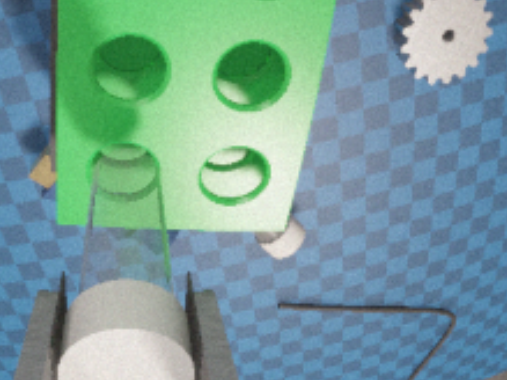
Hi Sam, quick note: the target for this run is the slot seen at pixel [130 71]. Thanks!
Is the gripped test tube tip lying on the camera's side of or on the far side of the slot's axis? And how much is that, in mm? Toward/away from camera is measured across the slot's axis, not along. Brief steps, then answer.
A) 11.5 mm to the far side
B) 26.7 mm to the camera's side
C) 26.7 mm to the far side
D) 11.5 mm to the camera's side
Tip at (126,178), slot at (130,71)
Gap along the axis ≈ 12.7 mm
Pushed straight in, it lands at (126,152)
Its miss has a component of 81.7 px away from the camera
Scale that way ≈ 3.06 px/mm
Offset = 81.7 / 3.06 = 26.7 mm
=> C
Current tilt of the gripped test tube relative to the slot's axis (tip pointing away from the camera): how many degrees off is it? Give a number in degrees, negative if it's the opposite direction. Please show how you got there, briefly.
If it were straight, the gripped test tube would be seen about 36° from end-on
It's seen about 26° from end-on
Its back end leans 36 - 26 = 10° towards the camera, so its tip points away from the camera
=> 10
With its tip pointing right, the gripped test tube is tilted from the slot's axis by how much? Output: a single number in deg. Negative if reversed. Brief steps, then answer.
Tip at (126,178)
50 mm back along its center line: (126,286)
If it were straight, that would be at (125,314)
The difference has a component of 0.4 px right
At about 4.86 px/mm, that's 0.4 / 4.86 = 0.1 mm
Its back end leans asin(0.1 / 50) = 0° that way
=> 0
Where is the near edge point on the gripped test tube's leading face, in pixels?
(125,150)
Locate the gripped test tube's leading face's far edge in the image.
(126,204)
